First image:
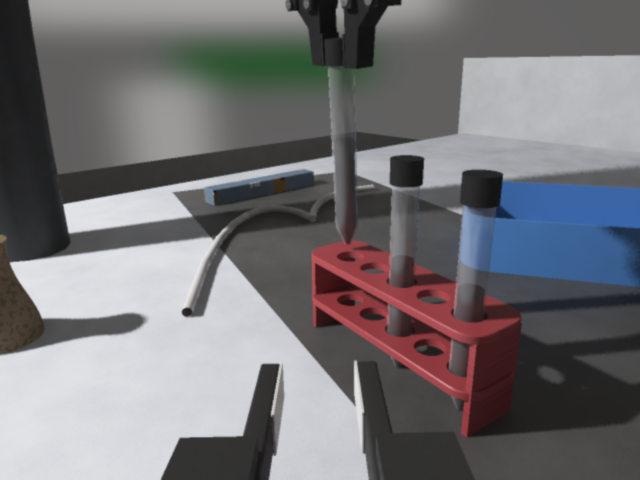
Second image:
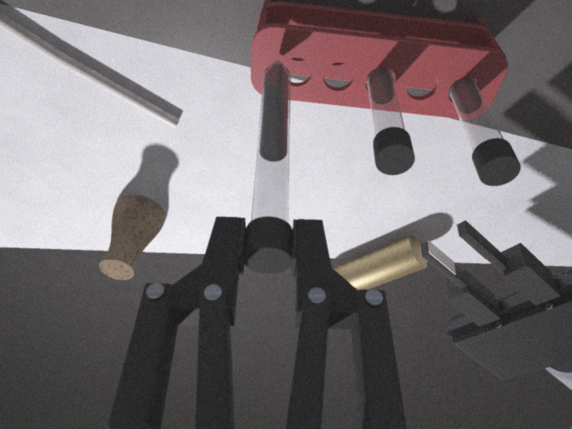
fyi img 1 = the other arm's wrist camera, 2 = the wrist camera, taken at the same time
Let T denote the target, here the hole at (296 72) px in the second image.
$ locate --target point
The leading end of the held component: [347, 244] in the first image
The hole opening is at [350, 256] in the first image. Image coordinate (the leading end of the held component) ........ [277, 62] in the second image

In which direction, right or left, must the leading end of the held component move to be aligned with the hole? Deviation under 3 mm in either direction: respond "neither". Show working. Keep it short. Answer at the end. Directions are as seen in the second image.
Tip at [277, 62], hole at [296, 72]
Gap along the axis ≈ 3.2 mm
Pushed straight in, it lands at [278, 59]
Its miss has a component of 19.6 px left
Scale that way ≈ 2.13 px/mm
Offset = 19.6 / 2.13 = 9.2 mm
=> Right
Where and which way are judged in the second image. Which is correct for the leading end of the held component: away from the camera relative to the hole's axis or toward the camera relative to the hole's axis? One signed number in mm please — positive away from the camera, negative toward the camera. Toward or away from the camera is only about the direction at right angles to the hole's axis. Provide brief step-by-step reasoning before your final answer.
The second image: tip at [277, 62], hole at [296, 72]
The first image: tip at [347, 244], hole at [350, 256]
Let g be the gap along the axis, d the offset away from the second image's camera, and s the offset to the right in the second image
s ≈ -9.2 mm
In the second image it looks -3.3 mm out along the axis: 0.46 g + 0.88 d + 0.04 s = -3.3
In the first image it looks 6.9 mm out along the axis: 0.93 g - 0.22 d - 0.3 s = 6.9
Solving: g = 3.3 mm, d = -5.0 mm
=> -5.0
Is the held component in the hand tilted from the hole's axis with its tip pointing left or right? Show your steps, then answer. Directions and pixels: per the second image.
Tip at [277, 62]
50 mm back along its center line: [274, 135]
If it were straight, that would be at [267, 125]
The difference has a component of 7.5 px right
At about 2.62 px/mm, that's 7.5 / 2.62 = 2.9 mm
Its rear end leans asin(2.9 / 50) = 3° that way, so its tip points left
=> Left
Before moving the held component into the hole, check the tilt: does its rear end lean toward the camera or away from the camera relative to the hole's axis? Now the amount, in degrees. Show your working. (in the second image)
If it were straight, the held component would be seen about 27° from end-on
It's seen about 32° from end-on
Its rear end leans 32 - 27 = 5° away from the camera, so its tip points toward the camera
=> Away, 5 degrees
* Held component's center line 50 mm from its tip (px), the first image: [344, 157]
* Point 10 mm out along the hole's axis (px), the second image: [295, 83]
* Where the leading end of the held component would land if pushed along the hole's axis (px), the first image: [347, 249]
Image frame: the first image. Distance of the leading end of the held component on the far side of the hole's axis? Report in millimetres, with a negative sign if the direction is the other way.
10.4
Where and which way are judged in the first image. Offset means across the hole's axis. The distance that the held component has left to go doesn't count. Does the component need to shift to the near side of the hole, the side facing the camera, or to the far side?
near
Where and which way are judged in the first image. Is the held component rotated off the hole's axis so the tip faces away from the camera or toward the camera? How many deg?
Away, 6 degrees
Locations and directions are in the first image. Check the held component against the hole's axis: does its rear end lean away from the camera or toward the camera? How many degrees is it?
Toward, 6 degrees
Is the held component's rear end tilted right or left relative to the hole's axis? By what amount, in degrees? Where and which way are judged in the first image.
Left, 2 degrees
